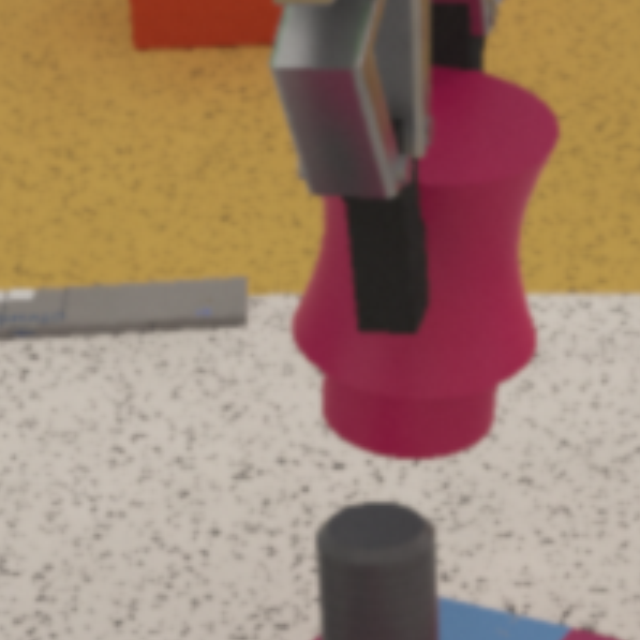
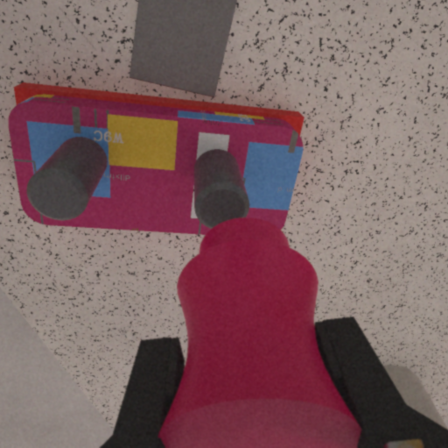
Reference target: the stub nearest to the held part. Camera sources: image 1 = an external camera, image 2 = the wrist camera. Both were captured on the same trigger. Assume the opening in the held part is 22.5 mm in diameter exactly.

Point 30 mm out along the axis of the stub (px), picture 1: [368, 374]
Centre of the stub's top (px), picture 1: [375, 525]

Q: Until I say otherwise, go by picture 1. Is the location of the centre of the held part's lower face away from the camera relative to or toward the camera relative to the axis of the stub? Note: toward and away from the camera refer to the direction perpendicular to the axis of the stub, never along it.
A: Away

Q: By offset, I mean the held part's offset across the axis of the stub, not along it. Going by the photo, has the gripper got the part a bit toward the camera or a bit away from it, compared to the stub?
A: A bit away from the camera, 3.6 mm.

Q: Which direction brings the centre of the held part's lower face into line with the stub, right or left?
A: Left
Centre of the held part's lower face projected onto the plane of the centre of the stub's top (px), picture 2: [237, 219]
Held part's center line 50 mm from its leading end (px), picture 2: [256, 409]
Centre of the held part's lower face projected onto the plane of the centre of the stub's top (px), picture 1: [411, 513]
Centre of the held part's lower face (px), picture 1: [407, 411]
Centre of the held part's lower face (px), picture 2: [244, 251]

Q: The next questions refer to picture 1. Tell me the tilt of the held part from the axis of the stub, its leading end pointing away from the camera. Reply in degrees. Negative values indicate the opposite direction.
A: +7

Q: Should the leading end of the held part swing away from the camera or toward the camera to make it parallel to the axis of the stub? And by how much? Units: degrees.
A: Toward, 7°
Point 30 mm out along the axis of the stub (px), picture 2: [230, 258]
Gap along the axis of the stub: 20.6 mm

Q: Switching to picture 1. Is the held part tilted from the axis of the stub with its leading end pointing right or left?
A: Left
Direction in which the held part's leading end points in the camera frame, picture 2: [0.00, -0.58, 0.81]
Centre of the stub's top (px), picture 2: [222, 209]

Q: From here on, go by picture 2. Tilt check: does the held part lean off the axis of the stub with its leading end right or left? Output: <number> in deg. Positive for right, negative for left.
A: +5

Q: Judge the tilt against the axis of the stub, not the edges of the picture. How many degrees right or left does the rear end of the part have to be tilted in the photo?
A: 5° right.
